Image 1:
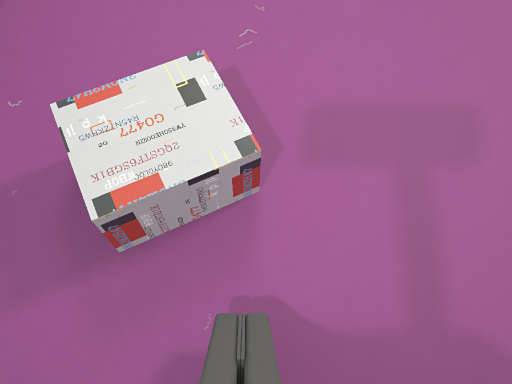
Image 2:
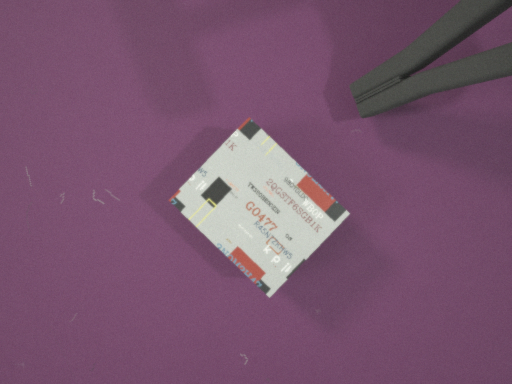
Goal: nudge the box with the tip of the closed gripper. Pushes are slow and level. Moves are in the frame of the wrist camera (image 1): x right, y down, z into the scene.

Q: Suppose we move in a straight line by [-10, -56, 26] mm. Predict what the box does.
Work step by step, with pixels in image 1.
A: The push goes from [242, 331] to [218, 169].
In image 1, it goes mostly up.
The center of mass is at [161, 150]. Projected to the push's height, it's at [164, 159].
The push's line passes right of the center of mass.
Pushing up, right of the center of mass, turns it counterclockwise.
Answer: It slides, and turns counterclockwise by about 20° (seen from above).
